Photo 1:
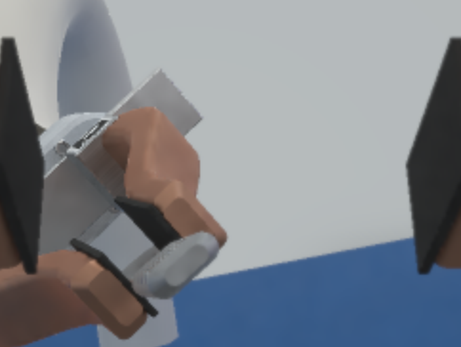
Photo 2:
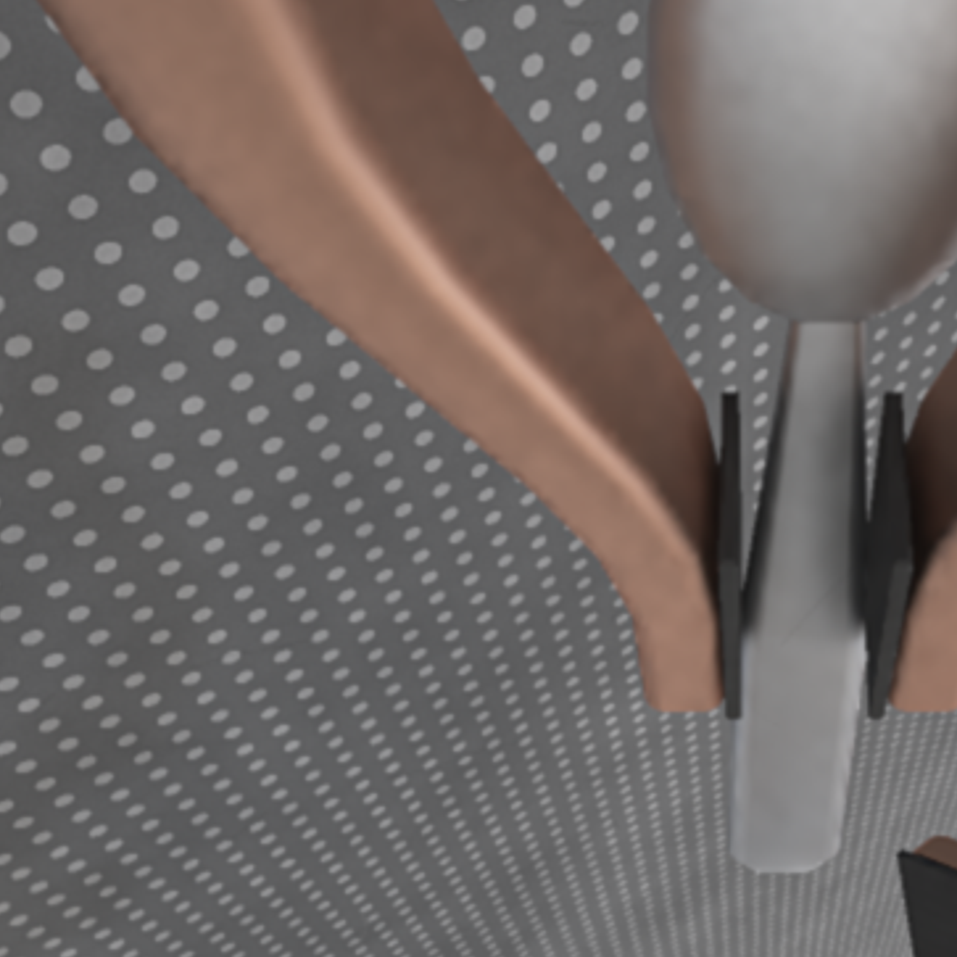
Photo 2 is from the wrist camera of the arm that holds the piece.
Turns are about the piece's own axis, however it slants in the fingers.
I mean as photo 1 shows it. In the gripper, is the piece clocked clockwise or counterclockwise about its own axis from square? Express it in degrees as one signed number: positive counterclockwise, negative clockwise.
-3
